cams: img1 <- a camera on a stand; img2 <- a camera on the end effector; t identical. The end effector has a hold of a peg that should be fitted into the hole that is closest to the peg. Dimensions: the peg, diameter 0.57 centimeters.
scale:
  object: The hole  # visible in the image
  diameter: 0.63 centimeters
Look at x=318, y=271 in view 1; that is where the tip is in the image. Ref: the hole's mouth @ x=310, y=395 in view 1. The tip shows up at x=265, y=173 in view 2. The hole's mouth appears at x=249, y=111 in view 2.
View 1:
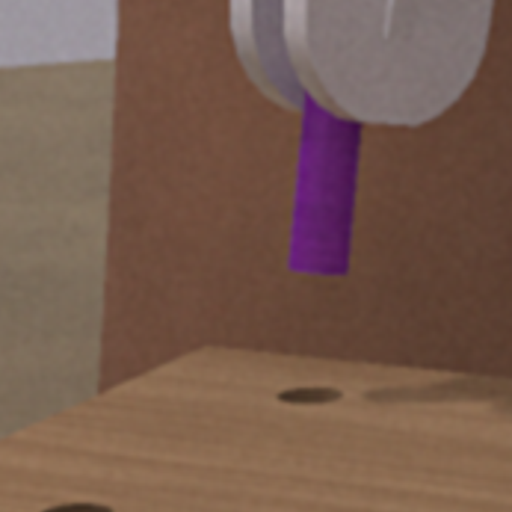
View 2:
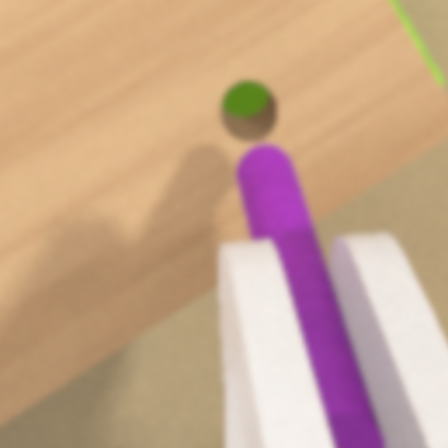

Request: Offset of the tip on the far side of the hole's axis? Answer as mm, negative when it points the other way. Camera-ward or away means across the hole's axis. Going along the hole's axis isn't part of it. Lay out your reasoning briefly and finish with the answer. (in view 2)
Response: View 2: tip at x=265, y=173, hole at x=249, y=111
View 1: tip at x=318, y=271, hole at x=310, y=395
Let g be the gap along the axis, d the offset away from view 2's camera, and s the offset to the right in view 2
s ≈ -0.3 mm
In view 2 it looks 5.4 mm out along the axis: 0.34 g + 0.94 d = 5.4
In view 1 it looks 11.7 mm out along the axis: 0.97 g + 0.19 d + 0.18 s = 11.7
Solving: g = 11.8 mm, d = 1.5 mm
=> +1.5
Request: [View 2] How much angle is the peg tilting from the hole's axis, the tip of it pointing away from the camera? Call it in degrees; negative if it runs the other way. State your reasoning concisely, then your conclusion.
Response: Tip at x=265, y=173
20 mm back along its center line: x=310, y=330
If it were straight, that would be at x=297, y=281
The difference has a component of 53.1 px further from the camera
At about 14.1 px/mm, that's 53.1 / 14.1 = 3.8 mm
Its back end leans asin(3.8 / 20) = 11° that way, so its tip points nearer to the camera
=> -11
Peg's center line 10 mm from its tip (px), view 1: x=328, y=166
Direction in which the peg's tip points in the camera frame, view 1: [-0.10, 1.00, -0.03]
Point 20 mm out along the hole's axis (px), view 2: x=274, y=194
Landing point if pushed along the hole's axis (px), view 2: x=251, y=126
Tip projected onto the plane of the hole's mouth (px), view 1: x=322, y=392
